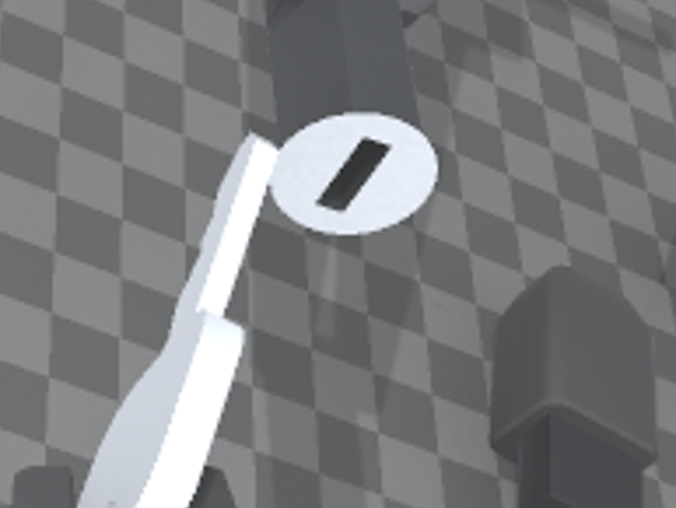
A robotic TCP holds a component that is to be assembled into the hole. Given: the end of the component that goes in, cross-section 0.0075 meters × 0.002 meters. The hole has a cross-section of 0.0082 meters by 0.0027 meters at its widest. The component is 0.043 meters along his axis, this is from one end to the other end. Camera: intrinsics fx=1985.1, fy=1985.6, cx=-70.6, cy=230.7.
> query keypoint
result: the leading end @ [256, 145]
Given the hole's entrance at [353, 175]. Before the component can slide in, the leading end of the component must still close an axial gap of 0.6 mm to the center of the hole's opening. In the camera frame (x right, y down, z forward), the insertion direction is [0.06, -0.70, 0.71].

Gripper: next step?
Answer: Tilt the component's tail end 17.5° to the right, pivoting on its leading end. Shift the component 7 mm to the right and 5 mm further from the camera. Then slide it straight in.
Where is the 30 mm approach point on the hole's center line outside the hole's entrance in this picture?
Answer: [393, 461]
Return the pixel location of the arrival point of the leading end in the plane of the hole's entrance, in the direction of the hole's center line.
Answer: [255, 140]
